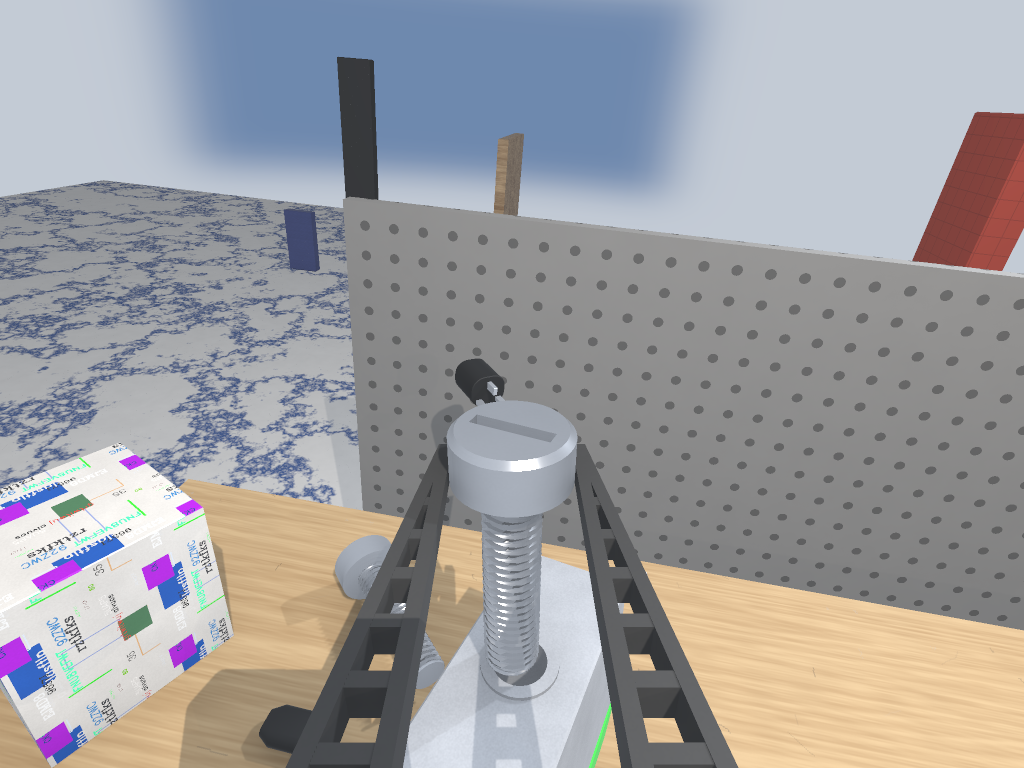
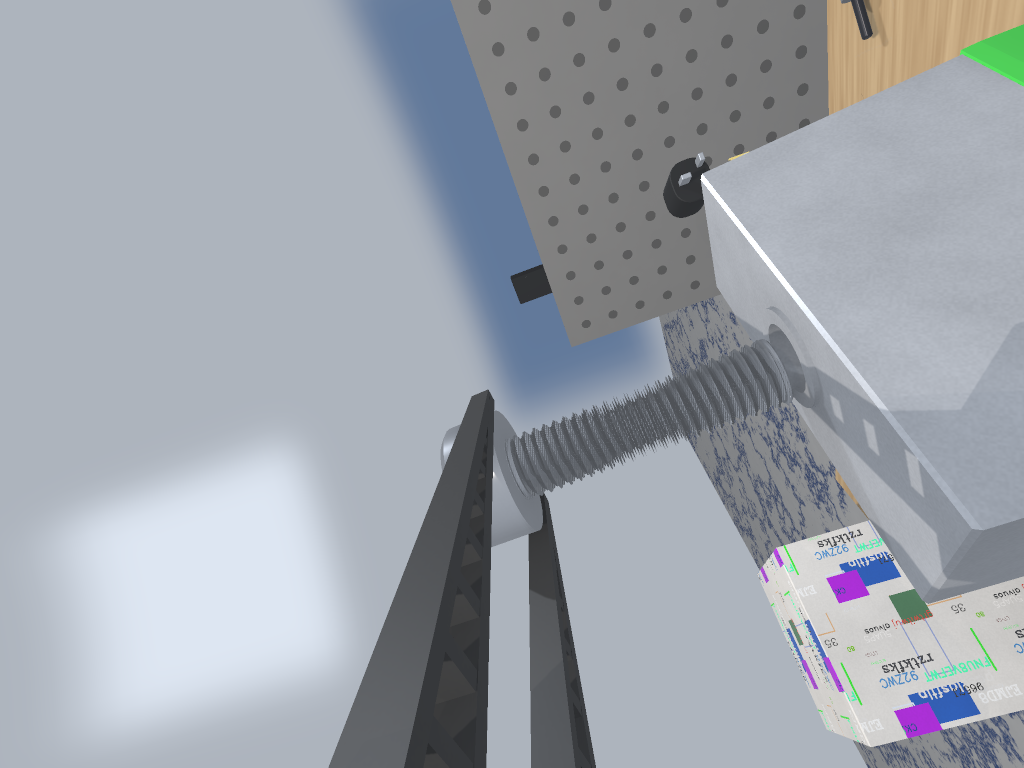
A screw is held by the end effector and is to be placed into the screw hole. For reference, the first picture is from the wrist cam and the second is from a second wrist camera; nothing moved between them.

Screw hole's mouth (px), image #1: (519, 660)
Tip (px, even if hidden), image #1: (511, 652)
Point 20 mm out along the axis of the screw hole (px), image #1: (520, 621)
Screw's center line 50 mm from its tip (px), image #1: (511, 548)
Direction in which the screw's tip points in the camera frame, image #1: [0.00, 0.90, 0.44]
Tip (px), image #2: (776, 370)
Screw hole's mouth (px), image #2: (786, 358)
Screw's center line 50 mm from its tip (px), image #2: (606, 435)
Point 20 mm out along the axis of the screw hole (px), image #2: (714, 386)
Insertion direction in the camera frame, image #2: [0.91, -0.38, -0.18]
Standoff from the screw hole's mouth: 2.9 mm
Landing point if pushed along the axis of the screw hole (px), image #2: (787, 366)
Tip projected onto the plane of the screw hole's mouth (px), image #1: (511, 658)

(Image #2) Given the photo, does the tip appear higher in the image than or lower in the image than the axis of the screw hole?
Lower

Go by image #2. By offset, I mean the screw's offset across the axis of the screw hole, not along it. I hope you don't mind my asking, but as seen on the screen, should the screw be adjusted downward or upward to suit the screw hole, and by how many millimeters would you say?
Upward, 2.1 mm

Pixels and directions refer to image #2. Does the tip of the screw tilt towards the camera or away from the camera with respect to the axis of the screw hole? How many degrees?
0°

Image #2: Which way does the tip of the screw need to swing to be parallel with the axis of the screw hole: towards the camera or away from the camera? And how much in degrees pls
0°

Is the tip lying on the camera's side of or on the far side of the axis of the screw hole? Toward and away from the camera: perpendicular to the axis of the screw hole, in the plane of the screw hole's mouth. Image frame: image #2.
Far side

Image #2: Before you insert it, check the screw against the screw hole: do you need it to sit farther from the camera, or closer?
Closer
